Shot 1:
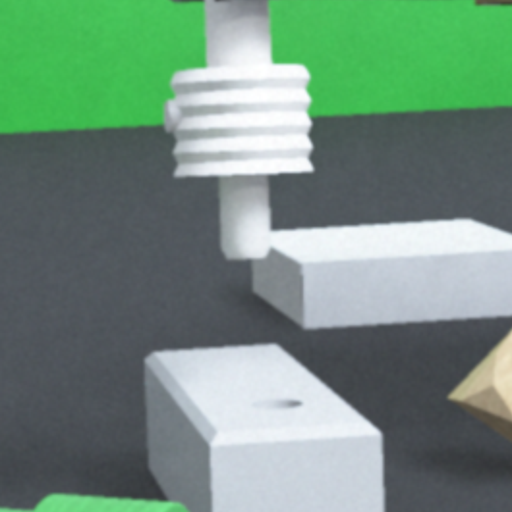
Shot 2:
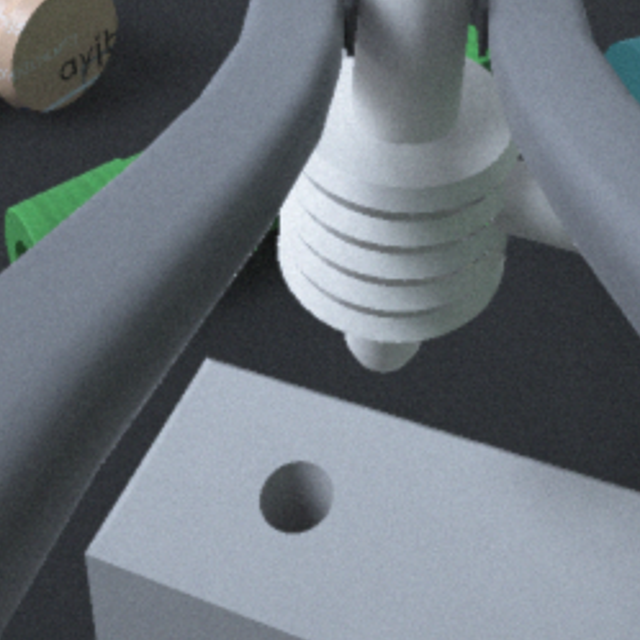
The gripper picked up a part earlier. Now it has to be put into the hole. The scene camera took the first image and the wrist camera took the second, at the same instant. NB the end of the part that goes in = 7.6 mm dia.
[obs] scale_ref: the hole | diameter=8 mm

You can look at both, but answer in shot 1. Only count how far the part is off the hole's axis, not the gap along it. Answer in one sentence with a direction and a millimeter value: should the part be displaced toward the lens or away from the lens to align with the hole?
It should be displaced 9 mm toward the lens.
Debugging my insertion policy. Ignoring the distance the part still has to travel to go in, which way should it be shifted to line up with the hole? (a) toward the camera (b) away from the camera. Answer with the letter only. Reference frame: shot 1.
a
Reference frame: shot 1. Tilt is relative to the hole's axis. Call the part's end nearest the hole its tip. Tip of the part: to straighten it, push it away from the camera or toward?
Away
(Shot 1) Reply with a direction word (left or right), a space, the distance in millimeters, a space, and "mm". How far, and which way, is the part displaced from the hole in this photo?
left 4 mm
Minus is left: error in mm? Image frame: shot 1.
-4 mm
